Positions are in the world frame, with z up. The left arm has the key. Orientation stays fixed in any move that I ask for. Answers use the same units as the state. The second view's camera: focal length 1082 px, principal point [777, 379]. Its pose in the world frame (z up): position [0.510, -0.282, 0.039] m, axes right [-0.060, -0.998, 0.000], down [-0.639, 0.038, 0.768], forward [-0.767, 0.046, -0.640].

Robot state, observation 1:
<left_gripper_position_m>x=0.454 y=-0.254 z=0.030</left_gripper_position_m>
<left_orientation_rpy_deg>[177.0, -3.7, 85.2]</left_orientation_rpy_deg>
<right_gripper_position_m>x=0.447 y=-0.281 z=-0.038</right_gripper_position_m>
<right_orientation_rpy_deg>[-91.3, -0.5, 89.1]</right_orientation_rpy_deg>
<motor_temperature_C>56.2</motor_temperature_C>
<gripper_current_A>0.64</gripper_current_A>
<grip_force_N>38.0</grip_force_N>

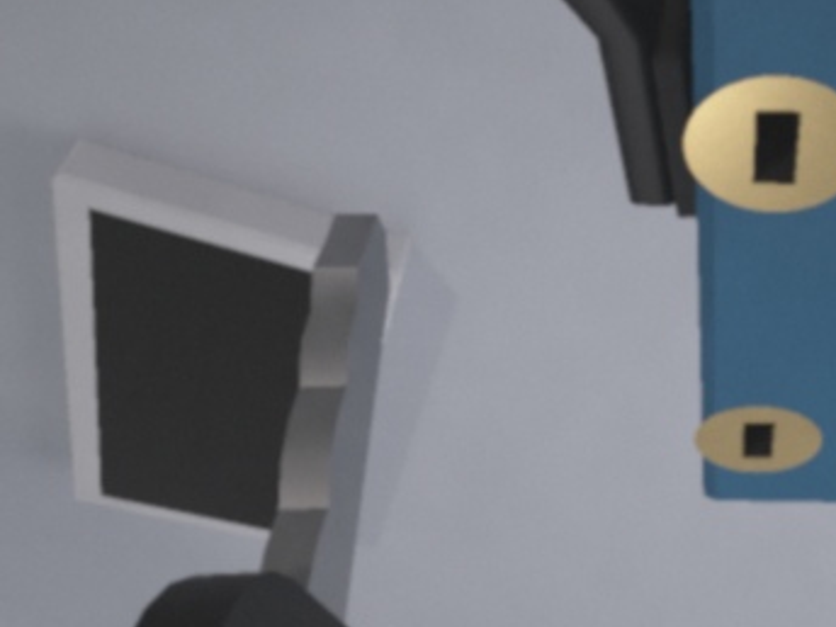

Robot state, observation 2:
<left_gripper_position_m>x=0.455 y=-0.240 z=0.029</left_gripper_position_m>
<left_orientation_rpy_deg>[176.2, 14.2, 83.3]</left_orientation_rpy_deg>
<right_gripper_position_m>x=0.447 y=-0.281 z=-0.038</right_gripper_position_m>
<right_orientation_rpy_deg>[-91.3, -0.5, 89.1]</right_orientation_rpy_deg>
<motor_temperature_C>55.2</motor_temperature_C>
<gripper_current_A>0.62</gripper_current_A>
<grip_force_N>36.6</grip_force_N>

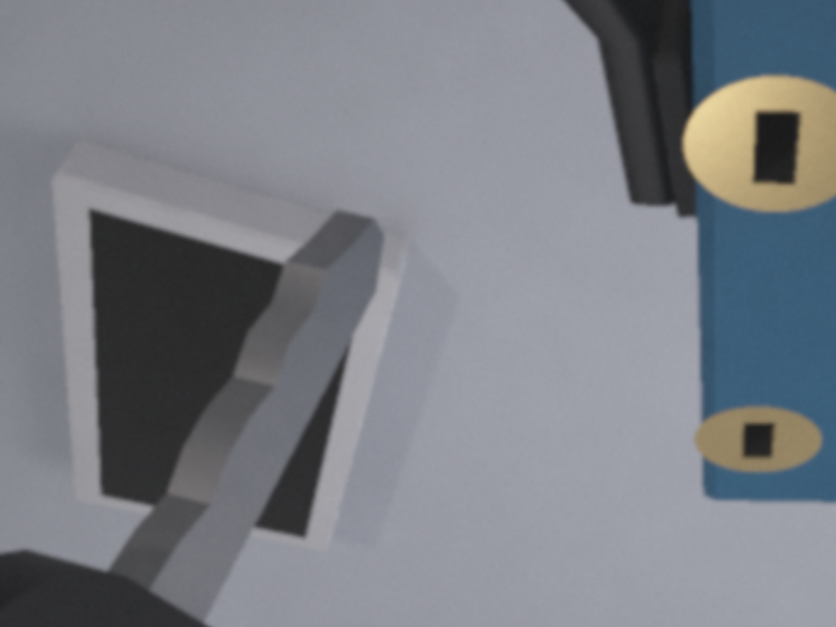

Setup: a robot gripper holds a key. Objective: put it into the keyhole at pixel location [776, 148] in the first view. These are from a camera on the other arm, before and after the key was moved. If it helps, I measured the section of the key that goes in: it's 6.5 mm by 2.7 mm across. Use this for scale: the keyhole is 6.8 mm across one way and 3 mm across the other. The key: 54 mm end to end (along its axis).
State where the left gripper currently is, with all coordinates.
x=0.455 y=-0.240 z=0.029
